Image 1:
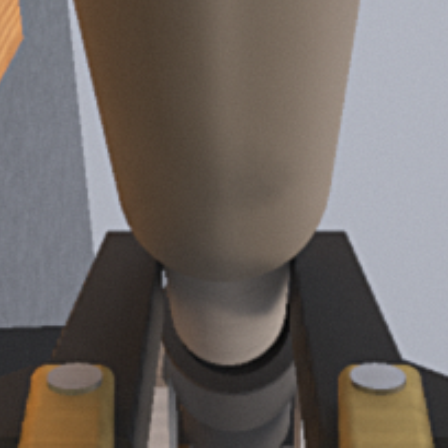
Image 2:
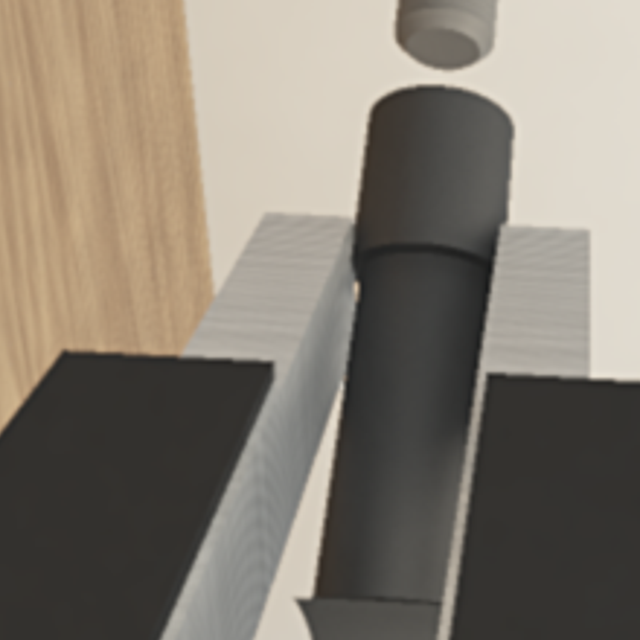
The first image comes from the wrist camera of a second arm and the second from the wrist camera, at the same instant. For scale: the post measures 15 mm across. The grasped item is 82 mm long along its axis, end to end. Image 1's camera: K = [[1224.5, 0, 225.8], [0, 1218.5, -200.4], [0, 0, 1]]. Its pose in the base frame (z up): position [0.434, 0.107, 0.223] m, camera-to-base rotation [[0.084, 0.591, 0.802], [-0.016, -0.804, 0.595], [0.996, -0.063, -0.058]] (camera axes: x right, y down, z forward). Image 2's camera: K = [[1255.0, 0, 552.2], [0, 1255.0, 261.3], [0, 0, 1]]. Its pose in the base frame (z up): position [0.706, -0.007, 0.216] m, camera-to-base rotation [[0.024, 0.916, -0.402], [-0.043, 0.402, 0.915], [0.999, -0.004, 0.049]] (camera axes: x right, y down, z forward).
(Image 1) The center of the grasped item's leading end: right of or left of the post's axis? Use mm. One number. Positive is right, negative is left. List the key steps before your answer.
Leading end at [233, 313], post at [228, 307]
Gap along the axis ≈ 11.2 mm
Pushed straight on, it lands at [233, 290]
Its miss has a component of 5.5 px right
Scale that way ≈ 7.56 px/mm
Offset = 5.5 / 7.56 = 0.7 mm
Answer: 0.7

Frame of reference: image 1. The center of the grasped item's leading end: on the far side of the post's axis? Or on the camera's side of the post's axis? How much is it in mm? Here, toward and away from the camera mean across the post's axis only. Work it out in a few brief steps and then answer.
Image 1: leading end at [233, 313], post at [228, 307]
Image 2: leading end at [441, 123], post at [443, 49]
Let g be the gap along the axis, d the offset away from image 1's camera, and s the offset to the right in image 1
s ≈ 0.7 mm
In image 1 it looks 0.8 mm out along the axis: 0.26 g - 0.97 d + 0.01 s = 0.8
In image 2 it looks 10.4 mm out along the axis: 0.83 g + 0.56 d - 0.05 s = 10.4
Solving: g = 11.1 mm, d = 2.2 mm
Answer: 2.2 mm to the far side
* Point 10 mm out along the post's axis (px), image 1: [229, 328]
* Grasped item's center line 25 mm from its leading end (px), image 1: [234, 357]
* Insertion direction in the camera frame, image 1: [-0.01, -0.61, -0.79]
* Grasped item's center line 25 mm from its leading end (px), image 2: [426, 280]
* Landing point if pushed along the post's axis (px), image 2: [448, 58]
